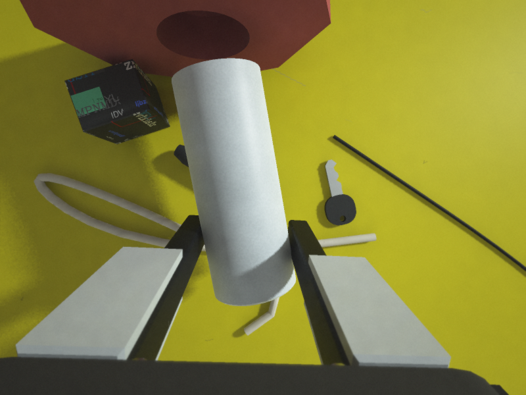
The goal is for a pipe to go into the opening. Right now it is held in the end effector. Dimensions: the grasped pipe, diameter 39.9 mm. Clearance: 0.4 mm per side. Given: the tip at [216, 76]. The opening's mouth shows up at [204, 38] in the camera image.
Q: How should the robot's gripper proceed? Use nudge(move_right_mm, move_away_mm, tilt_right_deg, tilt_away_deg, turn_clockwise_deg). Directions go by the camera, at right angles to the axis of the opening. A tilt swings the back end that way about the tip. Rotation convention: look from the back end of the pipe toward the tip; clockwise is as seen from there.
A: nudge(-4.6, 0.2, -8, -3, 0)
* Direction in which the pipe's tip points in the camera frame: [-0.17, -0.98, -0.10]
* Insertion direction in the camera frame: [-0.04, -1.00, -0.02]
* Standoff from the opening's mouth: 16.9 mm
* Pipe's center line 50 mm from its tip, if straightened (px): [222, 187]
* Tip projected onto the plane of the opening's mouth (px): [214, 39]
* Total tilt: 8.7°
